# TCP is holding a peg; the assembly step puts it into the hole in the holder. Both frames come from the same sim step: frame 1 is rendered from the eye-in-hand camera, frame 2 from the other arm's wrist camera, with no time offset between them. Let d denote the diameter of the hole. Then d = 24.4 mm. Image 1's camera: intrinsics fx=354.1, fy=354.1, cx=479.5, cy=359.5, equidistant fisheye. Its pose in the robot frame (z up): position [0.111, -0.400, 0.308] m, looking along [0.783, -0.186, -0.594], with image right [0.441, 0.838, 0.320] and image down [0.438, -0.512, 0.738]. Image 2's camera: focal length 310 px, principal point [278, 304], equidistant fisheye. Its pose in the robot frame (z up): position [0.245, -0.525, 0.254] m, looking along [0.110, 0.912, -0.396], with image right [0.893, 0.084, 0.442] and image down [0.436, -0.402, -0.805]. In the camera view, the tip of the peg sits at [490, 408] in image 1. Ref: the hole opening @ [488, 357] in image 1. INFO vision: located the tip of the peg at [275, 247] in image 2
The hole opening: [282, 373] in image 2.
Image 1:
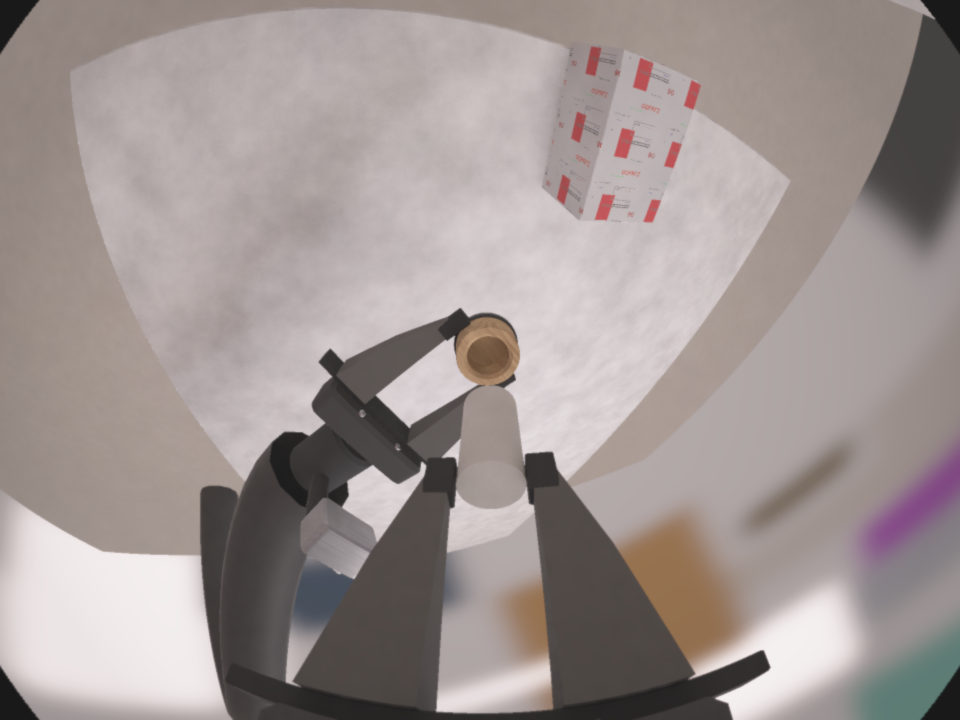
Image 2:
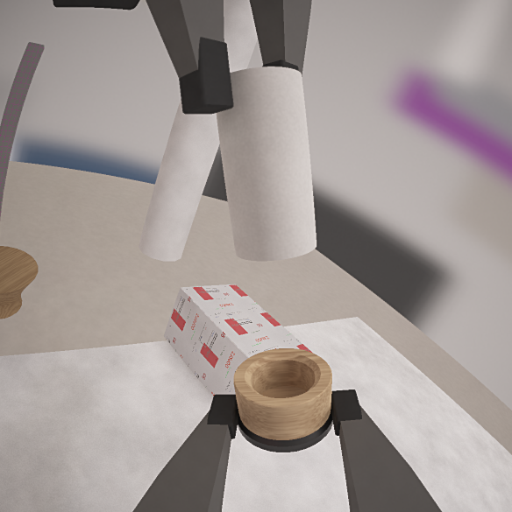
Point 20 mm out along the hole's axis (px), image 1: [491, 373]
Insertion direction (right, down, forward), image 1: [-0.06, -0.42, 0.90]
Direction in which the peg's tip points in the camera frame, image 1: [0.02, -0.43, 0.90]
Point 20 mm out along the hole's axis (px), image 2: [279, 326]
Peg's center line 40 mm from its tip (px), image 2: [260, 110]
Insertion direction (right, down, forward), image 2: [0.06, 0.92, 0.40]
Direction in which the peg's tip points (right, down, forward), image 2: [0.10, 0.89, 0.45]
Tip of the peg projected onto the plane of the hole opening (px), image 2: [284, 380]
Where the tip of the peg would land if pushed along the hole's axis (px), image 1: [483, 362]

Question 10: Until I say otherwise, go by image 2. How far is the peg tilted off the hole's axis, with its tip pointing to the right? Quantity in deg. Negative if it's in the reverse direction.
2

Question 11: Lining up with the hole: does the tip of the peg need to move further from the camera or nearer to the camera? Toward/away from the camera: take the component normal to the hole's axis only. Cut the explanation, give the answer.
Further

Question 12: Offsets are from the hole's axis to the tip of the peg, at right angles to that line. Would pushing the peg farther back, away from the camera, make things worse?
No

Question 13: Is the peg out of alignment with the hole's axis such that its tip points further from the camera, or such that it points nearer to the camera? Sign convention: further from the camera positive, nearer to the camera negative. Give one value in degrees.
3

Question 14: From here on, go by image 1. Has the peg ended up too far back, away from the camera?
Yes

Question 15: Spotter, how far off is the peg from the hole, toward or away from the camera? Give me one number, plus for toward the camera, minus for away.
-3 mm
